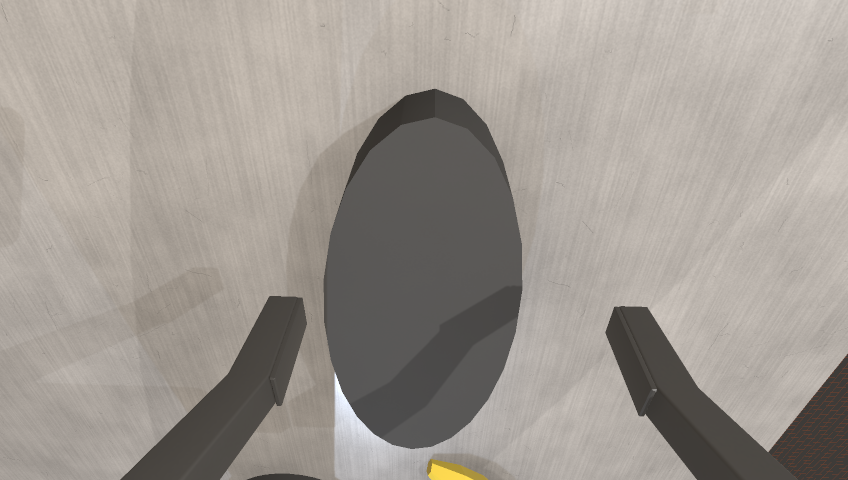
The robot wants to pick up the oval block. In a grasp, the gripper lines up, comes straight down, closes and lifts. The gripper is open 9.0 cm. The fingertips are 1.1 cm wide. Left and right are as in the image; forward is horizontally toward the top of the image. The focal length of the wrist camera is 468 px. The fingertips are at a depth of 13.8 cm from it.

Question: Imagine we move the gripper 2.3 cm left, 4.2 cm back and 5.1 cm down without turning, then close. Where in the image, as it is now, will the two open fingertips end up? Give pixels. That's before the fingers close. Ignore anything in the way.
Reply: (293, 298) and (499, 304)

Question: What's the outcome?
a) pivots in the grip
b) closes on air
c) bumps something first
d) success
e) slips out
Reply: c
